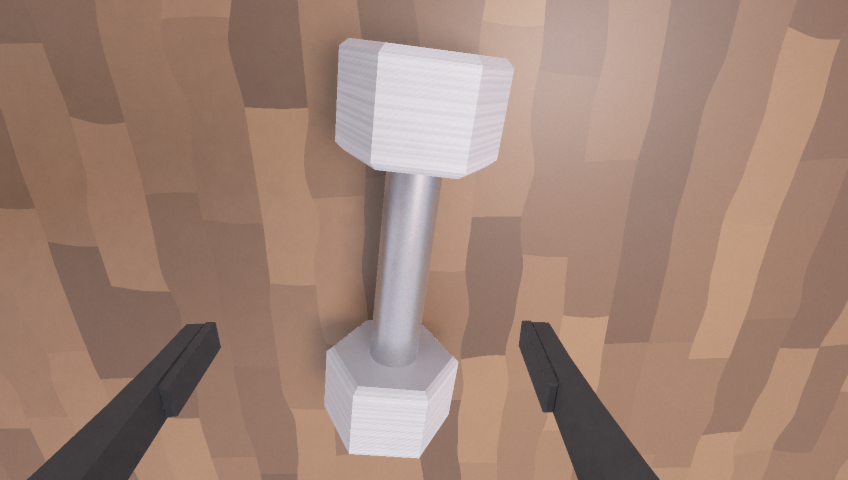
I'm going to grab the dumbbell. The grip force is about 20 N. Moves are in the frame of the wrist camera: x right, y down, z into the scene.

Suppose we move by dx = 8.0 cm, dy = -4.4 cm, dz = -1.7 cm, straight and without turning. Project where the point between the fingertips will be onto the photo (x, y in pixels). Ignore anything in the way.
(734, 147)

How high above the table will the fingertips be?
11.8 cm

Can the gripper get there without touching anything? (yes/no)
yes
